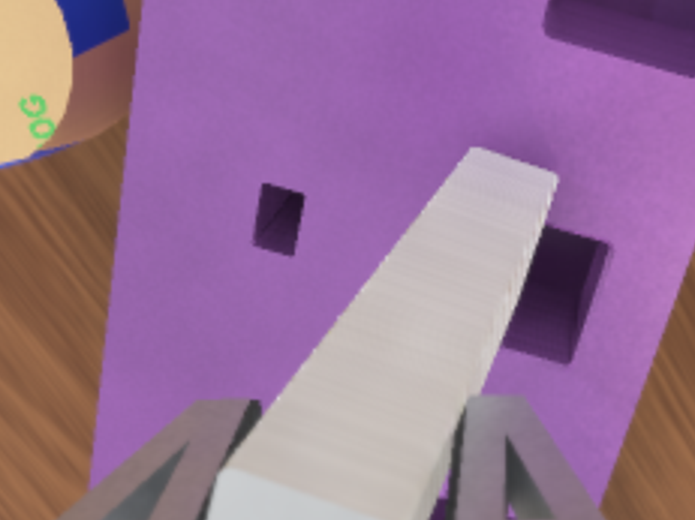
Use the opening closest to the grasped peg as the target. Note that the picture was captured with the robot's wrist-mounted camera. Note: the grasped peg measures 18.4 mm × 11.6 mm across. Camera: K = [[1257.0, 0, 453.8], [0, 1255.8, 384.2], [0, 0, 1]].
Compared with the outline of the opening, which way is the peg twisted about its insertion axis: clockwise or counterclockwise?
It's twisted clockwise.
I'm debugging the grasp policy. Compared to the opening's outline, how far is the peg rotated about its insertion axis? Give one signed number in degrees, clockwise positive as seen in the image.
2°
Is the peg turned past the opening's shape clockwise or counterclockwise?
clockwise
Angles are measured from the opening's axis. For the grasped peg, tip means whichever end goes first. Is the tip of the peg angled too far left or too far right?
Too far right
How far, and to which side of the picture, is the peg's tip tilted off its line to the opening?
3° to the right
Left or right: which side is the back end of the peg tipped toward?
Left
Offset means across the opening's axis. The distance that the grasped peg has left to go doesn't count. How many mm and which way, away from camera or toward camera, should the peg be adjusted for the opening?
8.8 mm away from the camera.
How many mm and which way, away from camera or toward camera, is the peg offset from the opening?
8.8 mm toward the camera.
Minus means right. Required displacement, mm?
-8.9 mm
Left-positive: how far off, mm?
8.9 mm
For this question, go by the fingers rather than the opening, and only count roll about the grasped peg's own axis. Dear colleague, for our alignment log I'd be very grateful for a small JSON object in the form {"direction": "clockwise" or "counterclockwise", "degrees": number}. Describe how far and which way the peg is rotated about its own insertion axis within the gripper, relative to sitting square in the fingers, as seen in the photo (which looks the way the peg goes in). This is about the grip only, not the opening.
{"direction": "clockwise", "degrees": 19}
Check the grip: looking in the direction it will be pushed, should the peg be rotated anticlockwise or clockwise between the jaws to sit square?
It should be rotated anticlockwise between the jaws.
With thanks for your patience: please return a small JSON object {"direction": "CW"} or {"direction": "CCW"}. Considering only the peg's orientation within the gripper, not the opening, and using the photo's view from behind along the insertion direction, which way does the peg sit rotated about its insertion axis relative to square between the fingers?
{"direction": "CW"}
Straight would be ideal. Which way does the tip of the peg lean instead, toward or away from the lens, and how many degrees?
Away from the lens, 5°
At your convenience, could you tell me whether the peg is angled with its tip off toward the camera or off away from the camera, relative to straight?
Away
